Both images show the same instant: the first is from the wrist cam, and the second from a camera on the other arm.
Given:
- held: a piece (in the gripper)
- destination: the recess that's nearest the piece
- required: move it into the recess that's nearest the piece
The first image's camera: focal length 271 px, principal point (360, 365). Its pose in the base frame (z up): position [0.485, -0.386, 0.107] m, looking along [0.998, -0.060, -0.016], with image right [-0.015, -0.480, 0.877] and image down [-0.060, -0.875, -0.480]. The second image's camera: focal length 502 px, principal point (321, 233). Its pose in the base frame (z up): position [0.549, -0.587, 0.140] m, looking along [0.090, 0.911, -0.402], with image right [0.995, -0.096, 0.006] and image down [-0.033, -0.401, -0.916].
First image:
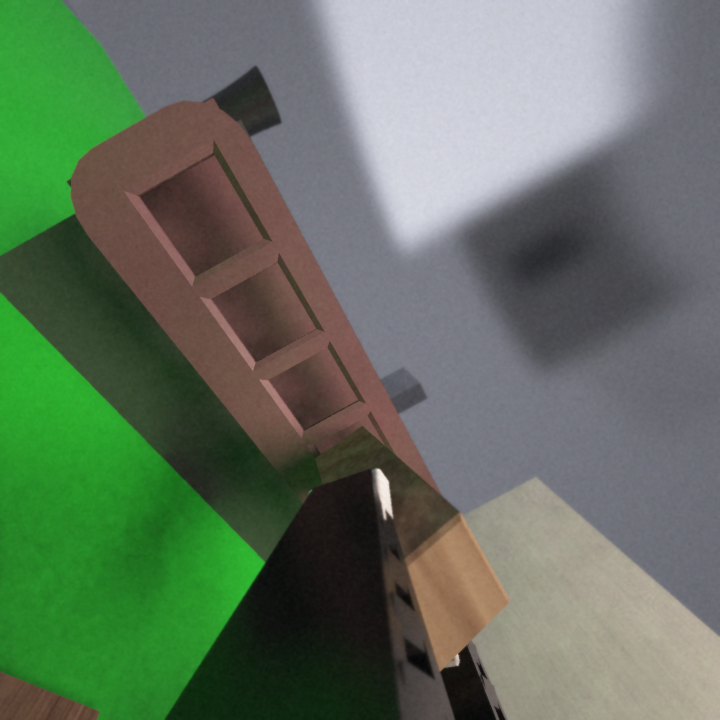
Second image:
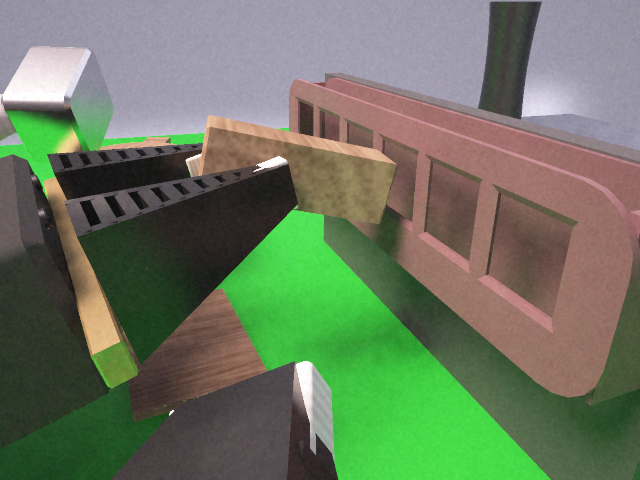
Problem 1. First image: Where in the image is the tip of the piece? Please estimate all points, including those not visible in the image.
(352, 463)

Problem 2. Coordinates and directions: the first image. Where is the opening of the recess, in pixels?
(355, 454)

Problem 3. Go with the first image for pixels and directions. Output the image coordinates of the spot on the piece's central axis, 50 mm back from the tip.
(412, 556)

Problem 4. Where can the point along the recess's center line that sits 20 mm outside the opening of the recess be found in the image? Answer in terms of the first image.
(363, 491)

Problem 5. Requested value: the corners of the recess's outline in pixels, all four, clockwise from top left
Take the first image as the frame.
(313, 446), (368, 417), (393, 461), (343, 488)

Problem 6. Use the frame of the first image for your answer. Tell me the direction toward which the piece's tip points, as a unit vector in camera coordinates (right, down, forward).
[-0.27, -0.03, 0.96]

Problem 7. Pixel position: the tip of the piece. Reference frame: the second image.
(380, 186)

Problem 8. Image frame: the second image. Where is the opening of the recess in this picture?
(394, 180)

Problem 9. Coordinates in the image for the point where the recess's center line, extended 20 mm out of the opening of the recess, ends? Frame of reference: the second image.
(341, 187)

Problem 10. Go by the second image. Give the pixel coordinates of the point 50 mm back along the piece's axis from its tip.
(236, 159)

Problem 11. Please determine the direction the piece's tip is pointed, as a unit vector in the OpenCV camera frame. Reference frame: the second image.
[0.95, 0.15, 0.27]

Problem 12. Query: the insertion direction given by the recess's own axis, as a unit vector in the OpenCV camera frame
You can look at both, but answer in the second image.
[0.93, -0.14, 0.34]

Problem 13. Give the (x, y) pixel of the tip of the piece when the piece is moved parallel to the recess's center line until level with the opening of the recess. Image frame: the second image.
(393, 184)

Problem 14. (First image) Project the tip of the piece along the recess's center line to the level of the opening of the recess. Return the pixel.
(351, 455)

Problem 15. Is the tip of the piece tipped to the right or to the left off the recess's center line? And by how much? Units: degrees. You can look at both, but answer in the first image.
Left, 10 deg

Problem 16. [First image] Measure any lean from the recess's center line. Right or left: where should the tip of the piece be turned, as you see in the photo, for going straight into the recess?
right

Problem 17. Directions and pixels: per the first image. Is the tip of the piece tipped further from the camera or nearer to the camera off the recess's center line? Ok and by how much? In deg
Further, 14 deg

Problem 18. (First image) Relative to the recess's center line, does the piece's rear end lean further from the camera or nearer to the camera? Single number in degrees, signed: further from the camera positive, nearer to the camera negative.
-14
